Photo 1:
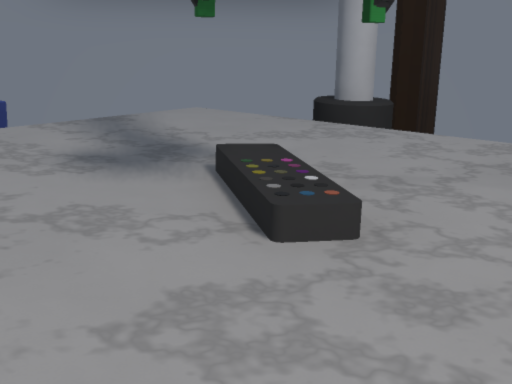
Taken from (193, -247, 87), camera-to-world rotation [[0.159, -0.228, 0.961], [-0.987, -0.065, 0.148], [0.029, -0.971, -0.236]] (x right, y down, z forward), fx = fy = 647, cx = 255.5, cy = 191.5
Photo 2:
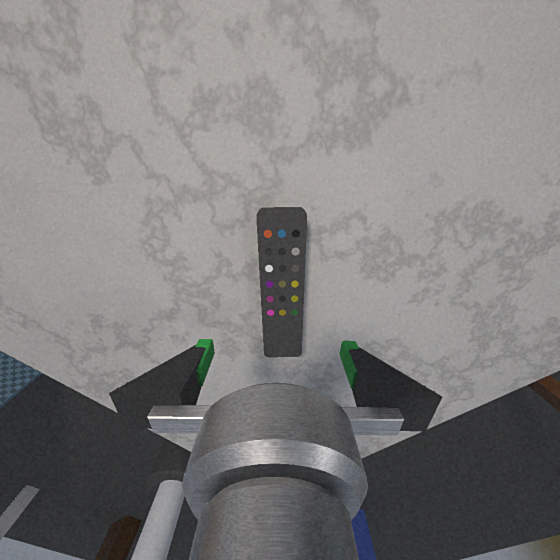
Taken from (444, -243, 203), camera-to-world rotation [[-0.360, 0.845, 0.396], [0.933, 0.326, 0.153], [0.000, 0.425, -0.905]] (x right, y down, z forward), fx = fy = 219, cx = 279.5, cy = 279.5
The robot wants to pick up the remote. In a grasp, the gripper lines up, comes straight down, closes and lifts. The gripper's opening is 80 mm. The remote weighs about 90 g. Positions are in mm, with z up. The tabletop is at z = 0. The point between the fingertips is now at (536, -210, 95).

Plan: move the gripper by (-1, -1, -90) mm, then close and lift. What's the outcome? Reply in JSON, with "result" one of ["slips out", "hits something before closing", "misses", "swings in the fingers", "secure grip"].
{"result": "secure grip"}

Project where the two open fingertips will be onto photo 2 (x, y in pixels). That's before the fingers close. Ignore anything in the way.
(238, 282) and (318, 283)

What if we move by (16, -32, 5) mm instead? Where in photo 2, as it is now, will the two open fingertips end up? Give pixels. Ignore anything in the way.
(154, 355) and (283, 356)

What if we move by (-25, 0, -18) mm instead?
(230, 300) and (351, 301)
